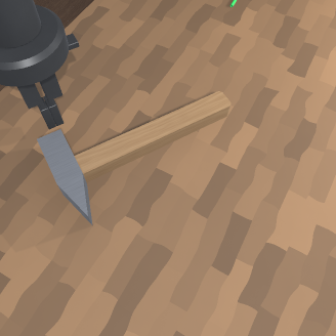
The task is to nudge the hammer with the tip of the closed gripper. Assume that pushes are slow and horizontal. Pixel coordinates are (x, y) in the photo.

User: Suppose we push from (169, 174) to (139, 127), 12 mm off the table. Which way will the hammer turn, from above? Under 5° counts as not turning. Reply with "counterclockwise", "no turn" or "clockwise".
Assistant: counterclockwise
